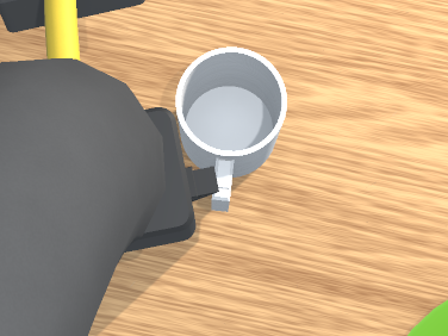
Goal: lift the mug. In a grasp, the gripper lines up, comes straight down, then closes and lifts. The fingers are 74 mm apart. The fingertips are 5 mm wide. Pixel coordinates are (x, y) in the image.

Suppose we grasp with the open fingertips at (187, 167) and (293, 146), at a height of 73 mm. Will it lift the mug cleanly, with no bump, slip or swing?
Yes
